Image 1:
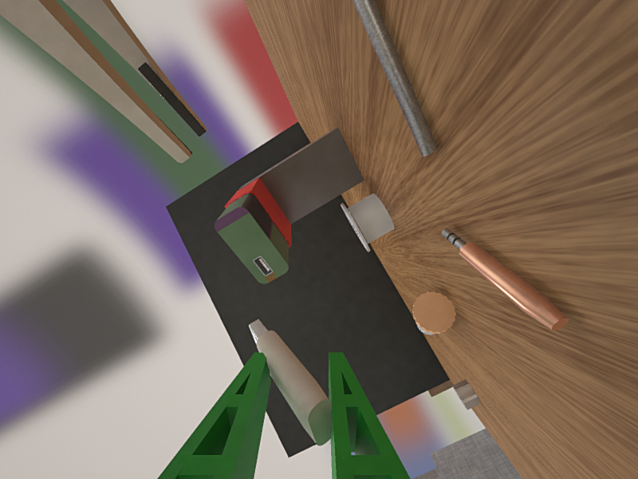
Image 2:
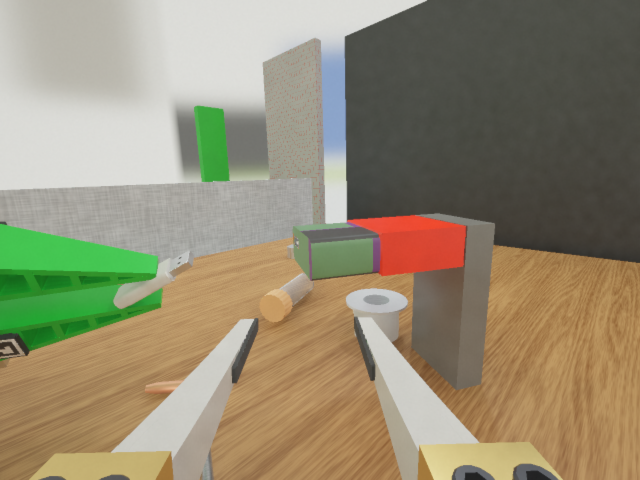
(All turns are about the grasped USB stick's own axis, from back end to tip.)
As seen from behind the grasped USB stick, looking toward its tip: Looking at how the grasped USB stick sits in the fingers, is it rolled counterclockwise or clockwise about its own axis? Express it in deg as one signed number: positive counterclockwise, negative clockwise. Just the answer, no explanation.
14
